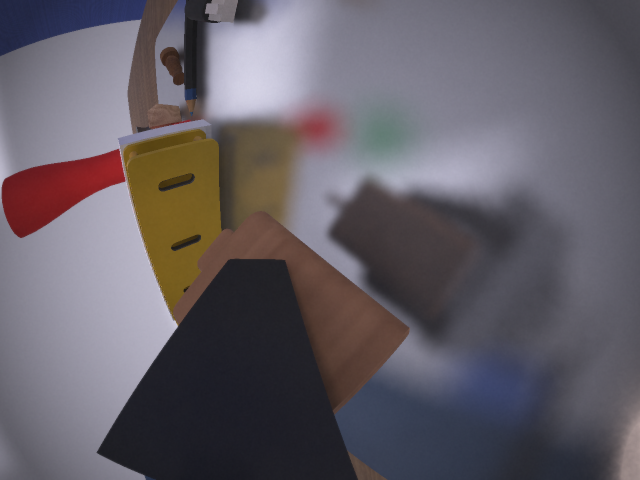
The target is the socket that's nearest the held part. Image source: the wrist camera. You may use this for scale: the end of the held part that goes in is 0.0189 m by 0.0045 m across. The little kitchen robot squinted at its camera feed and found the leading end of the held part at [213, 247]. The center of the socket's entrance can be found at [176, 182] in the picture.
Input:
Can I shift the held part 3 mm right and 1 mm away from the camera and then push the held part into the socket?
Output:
Not yet. Tilt the held part's rear end 2° left and 2° away from the camera, pivoting on its tip. Turn it 38° clockwise, as seen from its rear end. Then make that move, and slide it straight in.

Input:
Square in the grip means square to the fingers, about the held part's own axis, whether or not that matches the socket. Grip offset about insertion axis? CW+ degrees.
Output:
-24°

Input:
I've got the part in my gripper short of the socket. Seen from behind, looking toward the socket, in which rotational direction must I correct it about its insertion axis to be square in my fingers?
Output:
Clockwise

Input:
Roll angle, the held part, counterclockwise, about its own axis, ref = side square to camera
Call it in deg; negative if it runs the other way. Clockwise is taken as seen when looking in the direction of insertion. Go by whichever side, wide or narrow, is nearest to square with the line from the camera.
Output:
14
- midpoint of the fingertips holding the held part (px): [271, 303]
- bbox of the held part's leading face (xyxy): [195, 227, 232, 267]
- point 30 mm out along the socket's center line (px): [197, 211]
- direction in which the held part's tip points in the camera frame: [-0.68, -0.53, 0.50]
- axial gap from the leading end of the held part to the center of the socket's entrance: 55 mm
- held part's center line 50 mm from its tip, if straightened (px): [299, 354]
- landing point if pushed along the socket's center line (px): [170, 183]
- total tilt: 3°
